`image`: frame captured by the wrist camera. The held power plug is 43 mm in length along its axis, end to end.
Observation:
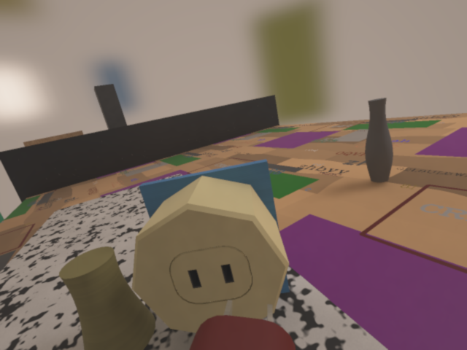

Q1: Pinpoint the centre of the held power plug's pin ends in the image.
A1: (249, 310)

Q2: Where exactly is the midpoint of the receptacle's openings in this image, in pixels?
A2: (211, 276)

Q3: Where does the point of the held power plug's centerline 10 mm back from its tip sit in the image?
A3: (246, 334)

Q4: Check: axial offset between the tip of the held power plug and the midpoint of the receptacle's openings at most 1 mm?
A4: No

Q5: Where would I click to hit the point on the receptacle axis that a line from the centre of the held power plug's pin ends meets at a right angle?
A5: (206, 306)

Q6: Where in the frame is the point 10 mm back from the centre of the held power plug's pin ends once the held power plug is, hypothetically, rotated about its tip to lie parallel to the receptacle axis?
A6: (251, 340)

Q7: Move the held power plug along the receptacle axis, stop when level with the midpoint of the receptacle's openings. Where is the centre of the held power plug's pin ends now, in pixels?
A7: (248, 280)

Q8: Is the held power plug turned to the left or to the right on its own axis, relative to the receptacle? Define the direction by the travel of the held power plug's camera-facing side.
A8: Right

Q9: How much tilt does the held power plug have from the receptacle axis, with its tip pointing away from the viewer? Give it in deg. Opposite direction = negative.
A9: 10

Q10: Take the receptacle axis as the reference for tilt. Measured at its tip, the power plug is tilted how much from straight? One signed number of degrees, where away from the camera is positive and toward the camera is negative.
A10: +10°

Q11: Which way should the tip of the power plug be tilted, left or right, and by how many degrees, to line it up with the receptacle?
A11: Left, 8 degrees

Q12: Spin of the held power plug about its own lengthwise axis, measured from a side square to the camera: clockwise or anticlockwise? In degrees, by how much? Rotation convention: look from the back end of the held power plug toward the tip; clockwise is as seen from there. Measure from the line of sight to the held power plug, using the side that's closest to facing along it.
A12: Anticlockwise, 5°
